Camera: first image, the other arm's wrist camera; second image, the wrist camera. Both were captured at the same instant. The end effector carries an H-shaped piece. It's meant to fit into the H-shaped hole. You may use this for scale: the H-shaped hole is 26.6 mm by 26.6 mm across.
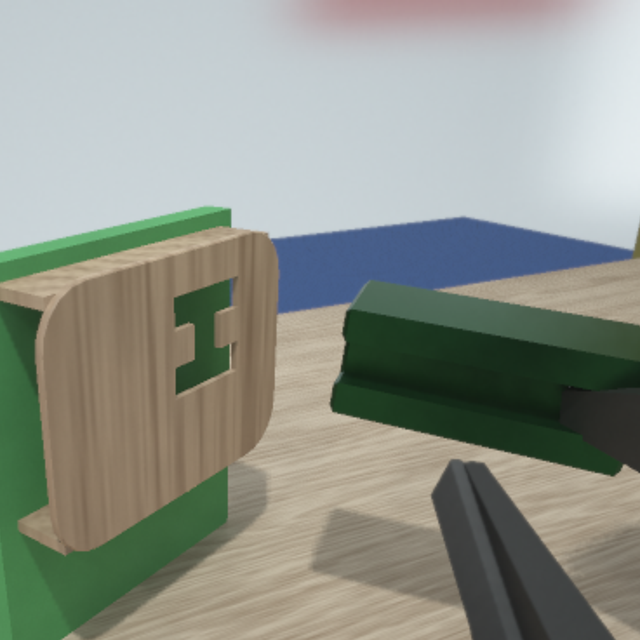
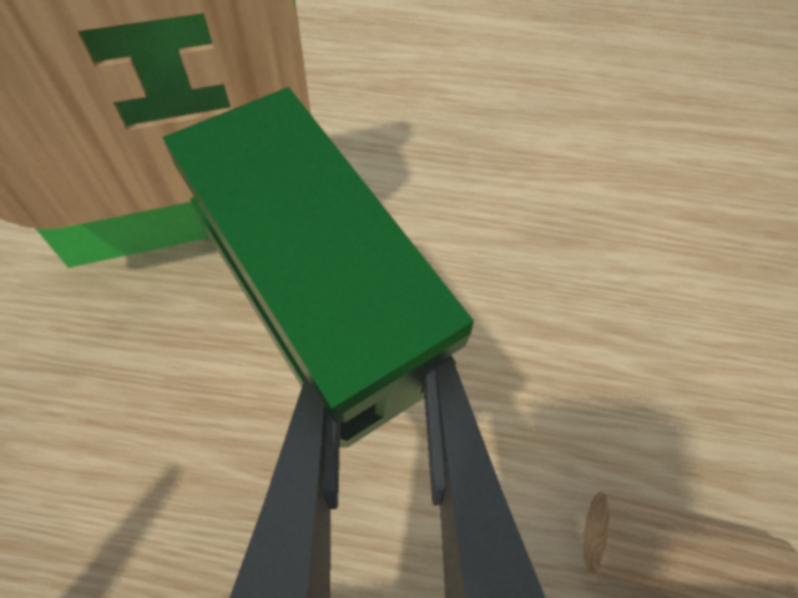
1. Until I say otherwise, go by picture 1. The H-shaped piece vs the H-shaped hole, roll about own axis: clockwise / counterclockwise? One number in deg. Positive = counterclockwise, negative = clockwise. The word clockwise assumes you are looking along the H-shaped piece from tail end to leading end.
0.2

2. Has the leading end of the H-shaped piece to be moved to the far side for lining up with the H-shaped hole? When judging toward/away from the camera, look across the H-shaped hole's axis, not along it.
No

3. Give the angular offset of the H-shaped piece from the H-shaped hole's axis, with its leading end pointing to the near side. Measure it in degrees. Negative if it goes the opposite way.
17.8

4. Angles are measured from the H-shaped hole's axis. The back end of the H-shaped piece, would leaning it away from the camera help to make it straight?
No
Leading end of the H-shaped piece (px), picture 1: [347, 343]
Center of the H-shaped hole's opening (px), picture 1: [207, 336]
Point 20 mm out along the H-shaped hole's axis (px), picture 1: [273, 351]
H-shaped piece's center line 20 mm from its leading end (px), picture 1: [432, 360]
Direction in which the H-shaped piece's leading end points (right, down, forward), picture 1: [-0.91, -0.22, 0.34]
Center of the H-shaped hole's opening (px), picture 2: [162, 75]
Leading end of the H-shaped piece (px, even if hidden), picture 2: [238, 154]
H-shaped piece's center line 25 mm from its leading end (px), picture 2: [297, 239]
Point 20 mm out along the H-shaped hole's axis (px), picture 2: [169, 130]
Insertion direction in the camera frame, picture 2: [-0.30, -0.81, 0.51]
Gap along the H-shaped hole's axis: 33 mm
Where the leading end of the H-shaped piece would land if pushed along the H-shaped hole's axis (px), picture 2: [218, 62]
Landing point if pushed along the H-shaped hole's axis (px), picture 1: [237, 320]
